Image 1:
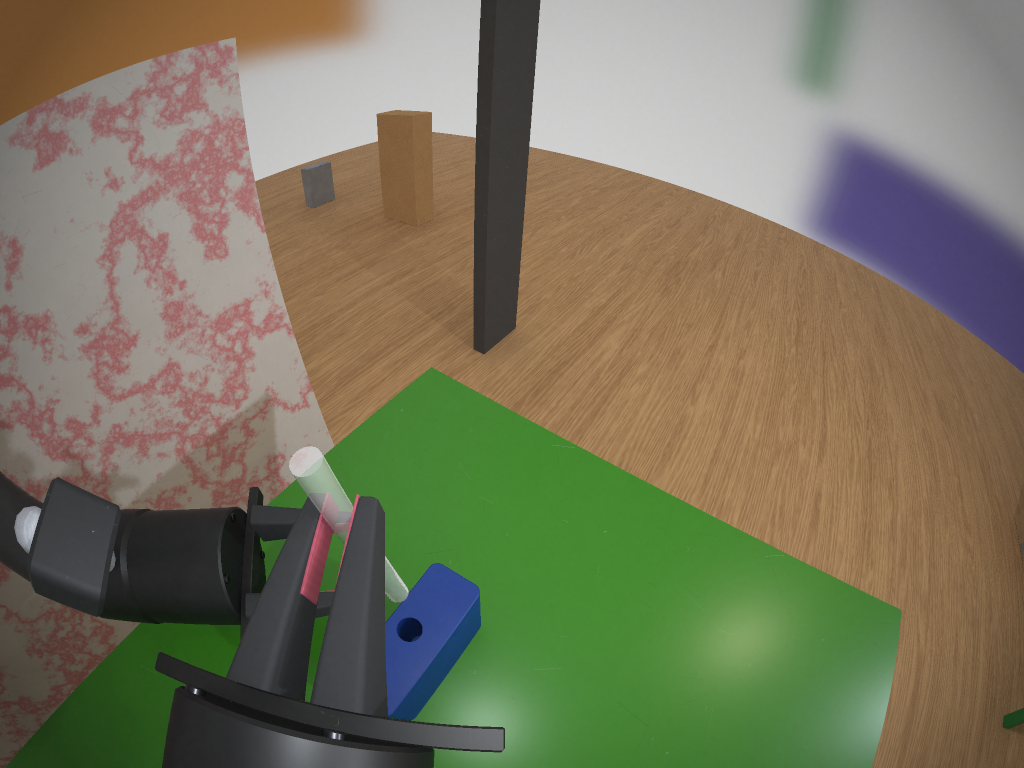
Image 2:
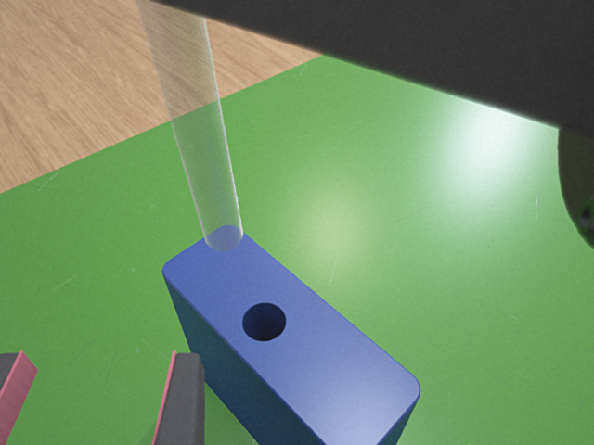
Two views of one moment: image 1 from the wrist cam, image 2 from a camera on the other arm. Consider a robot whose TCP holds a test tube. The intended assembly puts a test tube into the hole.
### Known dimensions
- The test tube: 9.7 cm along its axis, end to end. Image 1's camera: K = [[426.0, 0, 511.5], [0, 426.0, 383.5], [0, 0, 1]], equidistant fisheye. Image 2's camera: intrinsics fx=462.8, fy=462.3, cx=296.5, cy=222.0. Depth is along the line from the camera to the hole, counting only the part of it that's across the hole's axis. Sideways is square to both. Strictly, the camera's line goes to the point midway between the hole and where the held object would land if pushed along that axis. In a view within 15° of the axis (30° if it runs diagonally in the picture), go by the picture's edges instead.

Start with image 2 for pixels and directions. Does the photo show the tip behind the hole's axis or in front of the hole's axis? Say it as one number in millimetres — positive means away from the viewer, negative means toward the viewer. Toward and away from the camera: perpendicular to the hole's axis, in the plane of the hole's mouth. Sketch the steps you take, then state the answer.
Image 2: tip at (224, 237), hole at (264, 321)
Image 1: tip at (398, 593), hole at (409, 629)
Let g be the gap along the axis, d the offset away from image 2's camera, and s the offset to the right in image 2
s ≈ -7.1 mm
In image 2 it looks 20.7 mm out along the axis: 0.51 g + 0.86 d + 0.04 s = 20.7
In image 1 it looks 5.0 mm across the axis (right is positive): 0.98 d - 0.22 s = 5.0
Solving: g = 35.2 mm, d = 3.5 mm
Final answer: 3.5

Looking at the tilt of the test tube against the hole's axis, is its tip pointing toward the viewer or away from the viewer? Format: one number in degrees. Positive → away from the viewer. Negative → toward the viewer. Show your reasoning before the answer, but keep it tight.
If it were straight, the test tube would be seen about 42° from end-on
It's seen about 38° from end-on
Its top leans 42 - 38 = 4° toward the viewer, so its tip points away from the viewer
Final answer: 4

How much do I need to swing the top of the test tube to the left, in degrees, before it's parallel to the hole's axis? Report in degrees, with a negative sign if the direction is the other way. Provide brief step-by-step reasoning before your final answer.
Tip at (224, 237)
50 mm back along its center line: (179, 42)
If it were straight, that would be at (187, 31)
The difference has a component of 9.1 px to the left
At about 6.51 px/mm, that's 9.1 / 6.51 = 1.4 mm
Its top leans asin(1.4 / 50) = 2° that way, so its tip points to the right
Final answer: -2
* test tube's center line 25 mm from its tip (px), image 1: (382, 572)
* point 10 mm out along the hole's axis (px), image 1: (406, 624)
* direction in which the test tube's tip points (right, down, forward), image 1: [0.02, 0.72, 0.70]
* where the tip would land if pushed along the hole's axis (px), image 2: (238, 315)
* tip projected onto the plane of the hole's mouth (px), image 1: (411, 614)

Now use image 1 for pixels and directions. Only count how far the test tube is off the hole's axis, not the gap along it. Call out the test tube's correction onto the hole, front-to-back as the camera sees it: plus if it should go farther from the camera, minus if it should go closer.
-6.4 mm
